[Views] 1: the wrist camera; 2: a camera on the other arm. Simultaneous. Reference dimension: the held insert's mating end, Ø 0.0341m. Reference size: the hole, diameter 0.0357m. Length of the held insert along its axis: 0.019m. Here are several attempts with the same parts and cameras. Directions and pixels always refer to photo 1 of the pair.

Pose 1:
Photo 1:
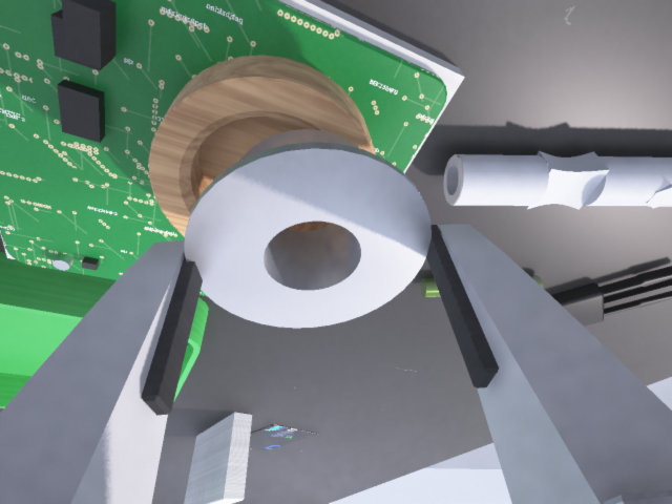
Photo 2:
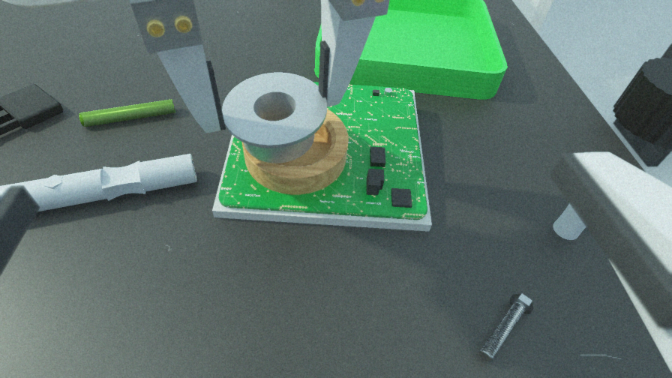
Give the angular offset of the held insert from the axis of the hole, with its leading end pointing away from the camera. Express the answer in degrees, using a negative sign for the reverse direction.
0
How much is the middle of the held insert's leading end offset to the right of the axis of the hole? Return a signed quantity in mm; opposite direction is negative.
8
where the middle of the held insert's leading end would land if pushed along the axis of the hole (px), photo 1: (305, 192)
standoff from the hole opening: 3 mm

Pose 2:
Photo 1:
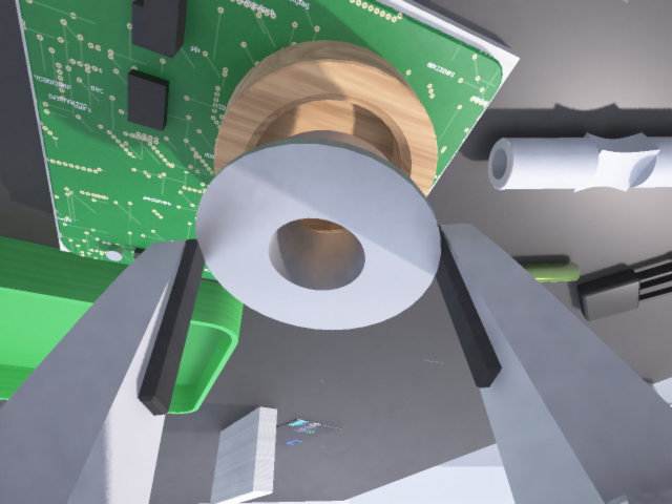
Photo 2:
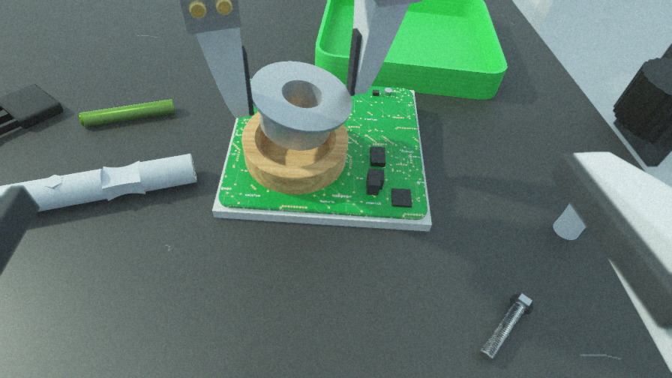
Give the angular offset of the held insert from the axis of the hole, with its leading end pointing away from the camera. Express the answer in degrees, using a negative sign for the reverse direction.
3
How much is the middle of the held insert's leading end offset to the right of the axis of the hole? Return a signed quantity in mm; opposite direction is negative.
-1
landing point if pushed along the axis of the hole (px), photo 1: (325, 187)
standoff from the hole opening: 6 mm

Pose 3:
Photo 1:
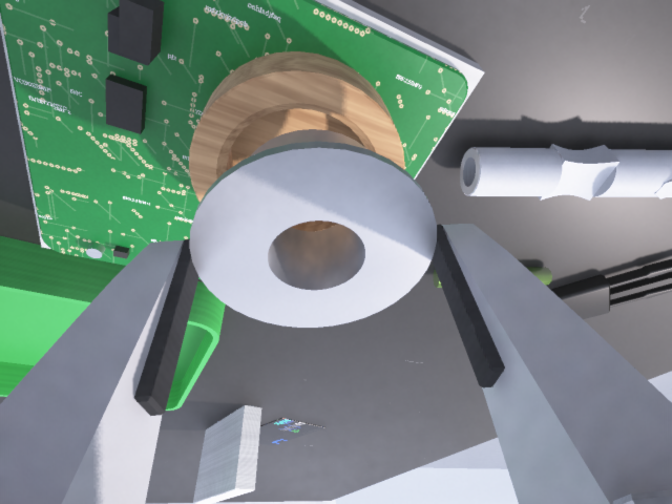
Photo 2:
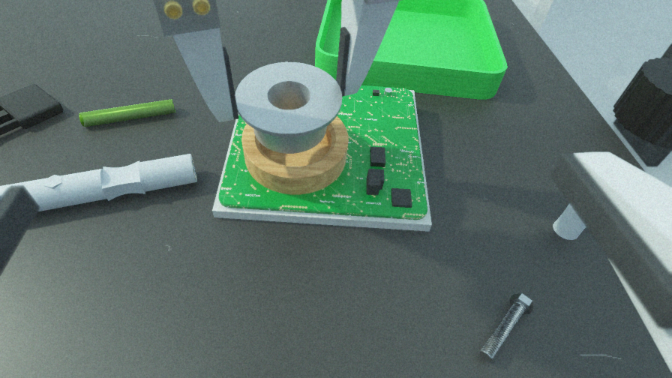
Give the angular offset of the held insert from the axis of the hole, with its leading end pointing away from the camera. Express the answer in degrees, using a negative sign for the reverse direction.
1
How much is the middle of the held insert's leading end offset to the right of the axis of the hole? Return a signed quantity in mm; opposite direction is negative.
3
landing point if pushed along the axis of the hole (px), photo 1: (311, 180)
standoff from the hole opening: 8 mm
